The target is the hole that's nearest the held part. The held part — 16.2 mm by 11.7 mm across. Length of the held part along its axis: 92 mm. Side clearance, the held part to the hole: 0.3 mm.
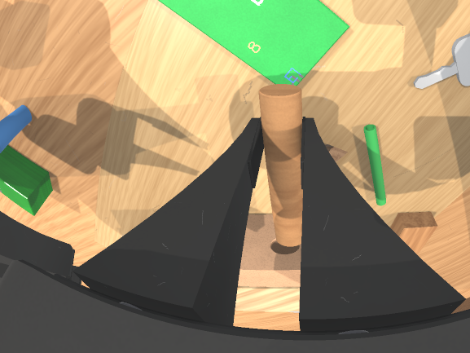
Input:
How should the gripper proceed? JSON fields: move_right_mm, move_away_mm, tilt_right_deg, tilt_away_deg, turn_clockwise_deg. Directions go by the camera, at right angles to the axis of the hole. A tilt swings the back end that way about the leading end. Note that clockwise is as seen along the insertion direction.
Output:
{"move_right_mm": -3.4, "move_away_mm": 0.0, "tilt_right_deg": 0, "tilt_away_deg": 0, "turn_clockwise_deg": -3}
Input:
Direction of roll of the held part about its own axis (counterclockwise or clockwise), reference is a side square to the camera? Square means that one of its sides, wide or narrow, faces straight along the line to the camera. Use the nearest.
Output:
Clockwise
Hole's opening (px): [285, 245]
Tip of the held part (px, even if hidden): [290, 238]
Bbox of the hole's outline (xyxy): [270, 236, 299, 253]
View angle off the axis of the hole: 33.8 degrees
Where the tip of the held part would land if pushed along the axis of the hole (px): [290, 244]
